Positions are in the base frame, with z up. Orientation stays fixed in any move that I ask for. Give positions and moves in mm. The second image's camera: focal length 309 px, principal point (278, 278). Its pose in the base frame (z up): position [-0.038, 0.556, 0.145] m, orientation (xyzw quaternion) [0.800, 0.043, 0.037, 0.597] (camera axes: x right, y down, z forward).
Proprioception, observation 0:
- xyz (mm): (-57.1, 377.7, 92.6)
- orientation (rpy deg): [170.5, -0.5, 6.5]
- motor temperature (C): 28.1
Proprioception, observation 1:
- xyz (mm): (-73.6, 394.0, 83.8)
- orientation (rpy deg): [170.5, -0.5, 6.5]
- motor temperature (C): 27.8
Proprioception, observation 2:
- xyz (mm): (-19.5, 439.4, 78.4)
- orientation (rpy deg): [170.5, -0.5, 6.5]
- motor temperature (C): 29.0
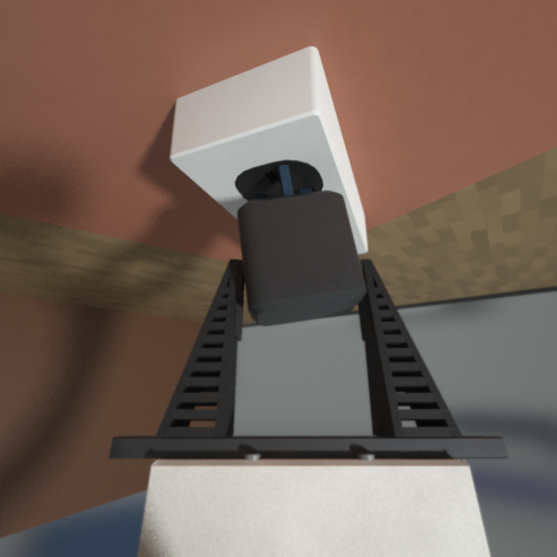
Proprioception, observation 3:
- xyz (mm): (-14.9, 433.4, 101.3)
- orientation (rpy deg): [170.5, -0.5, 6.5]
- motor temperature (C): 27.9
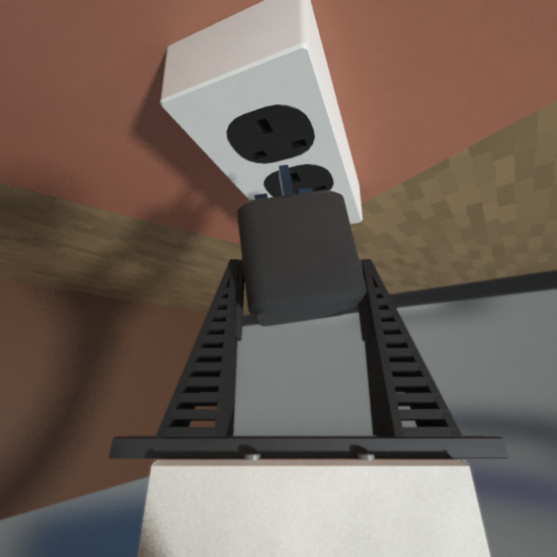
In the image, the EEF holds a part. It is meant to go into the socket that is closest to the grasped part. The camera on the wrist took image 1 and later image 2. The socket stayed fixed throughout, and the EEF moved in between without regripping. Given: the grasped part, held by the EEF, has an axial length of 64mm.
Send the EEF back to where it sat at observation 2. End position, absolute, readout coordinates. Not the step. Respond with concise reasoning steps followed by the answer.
Now at (-14.9, 433.4, 101.3)
Move by (-4.6, 6.0, -22.9)
x: -14.9 - 4.6 = -19.5
y: 433.4 + 6.0 = 439.4
z: 101.3 - 22.9 = 78.4
Answer: (-19.5, 439.4, 78.4)
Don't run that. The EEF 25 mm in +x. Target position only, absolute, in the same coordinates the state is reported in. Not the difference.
(10.1, 433.4, 101.3)
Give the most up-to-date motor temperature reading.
27.9 C
